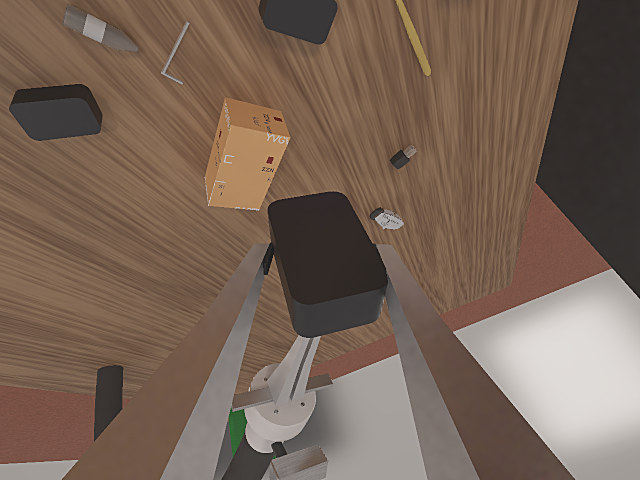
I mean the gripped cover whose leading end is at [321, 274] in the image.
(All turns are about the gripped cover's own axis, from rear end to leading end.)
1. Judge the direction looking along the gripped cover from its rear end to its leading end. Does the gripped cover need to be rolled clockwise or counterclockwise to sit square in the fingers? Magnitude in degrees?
clockwise, 16.7°
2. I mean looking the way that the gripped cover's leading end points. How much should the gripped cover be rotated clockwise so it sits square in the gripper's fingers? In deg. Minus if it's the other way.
+16.7
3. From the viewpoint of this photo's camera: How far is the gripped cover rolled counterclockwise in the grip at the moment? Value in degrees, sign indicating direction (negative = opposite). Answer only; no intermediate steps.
+16.7
